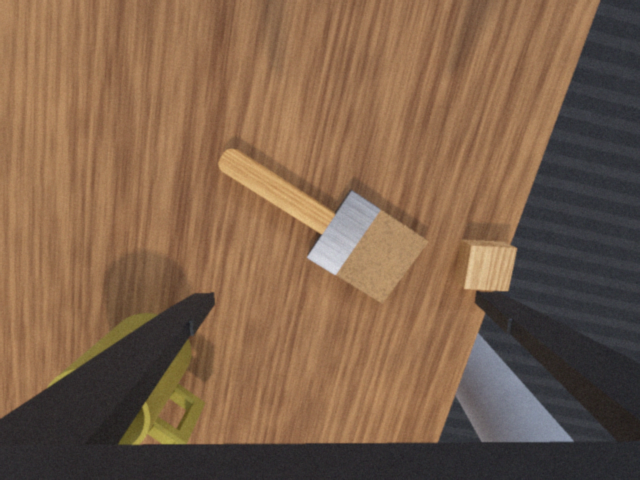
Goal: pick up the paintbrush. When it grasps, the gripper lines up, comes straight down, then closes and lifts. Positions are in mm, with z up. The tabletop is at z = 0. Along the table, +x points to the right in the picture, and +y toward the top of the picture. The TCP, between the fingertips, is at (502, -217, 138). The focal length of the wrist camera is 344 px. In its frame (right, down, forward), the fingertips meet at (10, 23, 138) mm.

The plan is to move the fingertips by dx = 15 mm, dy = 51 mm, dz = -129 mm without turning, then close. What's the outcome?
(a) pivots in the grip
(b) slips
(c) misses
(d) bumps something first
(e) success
c
